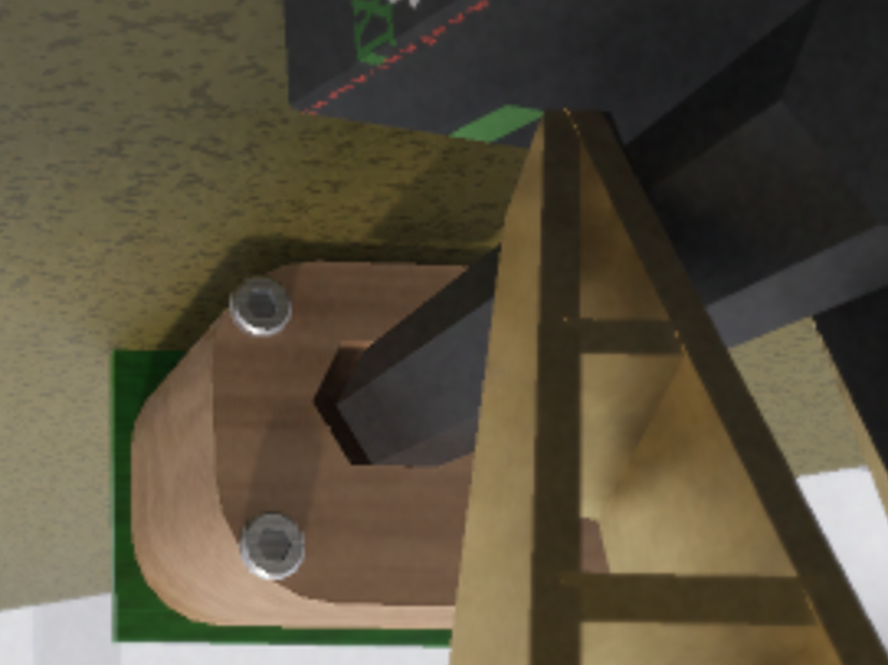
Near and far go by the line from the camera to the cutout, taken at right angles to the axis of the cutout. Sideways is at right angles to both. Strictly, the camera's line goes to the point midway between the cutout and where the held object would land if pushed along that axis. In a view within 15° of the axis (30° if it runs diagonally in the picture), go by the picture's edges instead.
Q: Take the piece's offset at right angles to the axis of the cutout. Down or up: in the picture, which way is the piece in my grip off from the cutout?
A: down

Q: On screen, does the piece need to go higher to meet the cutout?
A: Yes

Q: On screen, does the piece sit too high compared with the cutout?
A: No

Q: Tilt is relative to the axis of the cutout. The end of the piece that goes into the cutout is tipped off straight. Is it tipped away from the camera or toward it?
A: away
